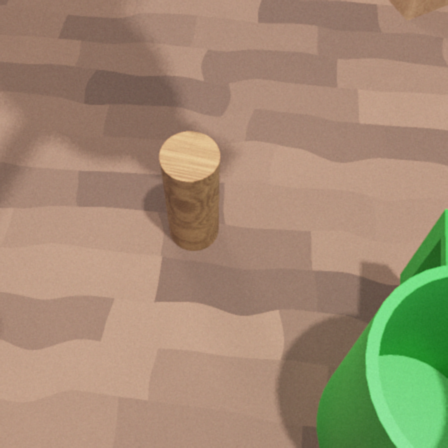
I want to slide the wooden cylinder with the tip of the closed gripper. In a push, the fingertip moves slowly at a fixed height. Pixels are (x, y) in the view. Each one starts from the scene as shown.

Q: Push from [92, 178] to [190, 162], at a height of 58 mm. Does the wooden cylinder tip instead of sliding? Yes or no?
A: Yes

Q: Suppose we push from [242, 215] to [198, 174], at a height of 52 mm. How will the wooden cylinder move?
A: It starts to tip over.
